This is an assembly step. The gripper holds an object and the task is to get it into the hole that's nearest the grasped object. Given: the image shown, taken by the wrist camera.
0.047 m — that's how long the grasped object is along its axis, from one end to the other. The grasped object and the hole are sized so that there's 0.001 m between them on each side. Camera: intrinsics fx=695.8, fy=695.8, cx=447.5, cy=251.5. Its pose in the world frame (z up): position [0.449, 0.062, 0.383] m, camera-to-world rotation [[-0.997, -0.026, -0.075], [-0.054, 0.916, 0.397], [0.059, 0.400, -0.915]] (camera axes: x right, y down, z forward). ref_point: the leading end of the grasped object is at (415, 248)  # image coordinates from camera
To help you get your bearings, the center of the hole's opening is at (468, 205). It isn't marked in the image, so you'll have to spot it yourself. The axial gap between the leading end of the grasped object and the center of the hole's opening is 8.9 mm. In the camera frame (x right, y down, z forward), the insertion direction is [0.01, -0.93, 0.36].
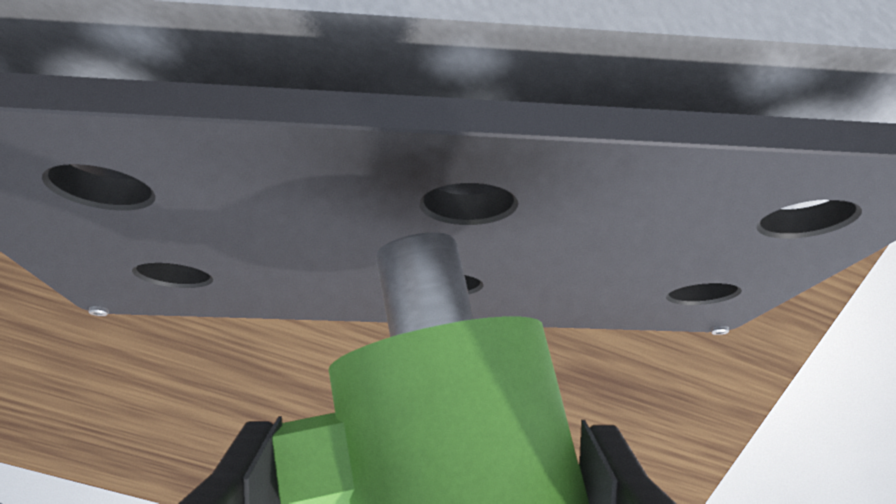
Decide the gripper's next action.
Swing the object's tail end 12° left and 2° closer to the camera, pivoting on its tip. Move the object 0.009 m right and 0.001 m farther from the camera. Then push it straight in.

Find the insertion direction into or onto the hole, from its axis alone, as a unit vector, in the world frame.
[-0.01, -0.71, -0.70]

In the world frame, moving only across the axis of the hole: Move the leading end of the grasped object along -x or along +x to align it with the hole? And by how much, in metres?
-x, 0.009 m

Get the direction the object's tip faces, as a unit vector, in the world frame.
[0.21, -0.71, -0.67]
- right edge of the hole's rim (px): (513, 205)
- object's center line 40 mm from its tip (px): (464, 483)
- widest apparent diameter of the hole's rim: 90 px
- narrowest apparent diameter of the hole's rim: 39 px
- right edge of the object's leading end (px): (453, 240)
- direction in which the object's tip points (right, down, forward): [-0.21, -0.93, 0.32]
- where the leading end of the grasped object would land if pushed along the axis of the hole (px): (416, 201)
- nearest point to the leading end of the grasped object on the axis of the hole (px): (468, 251)
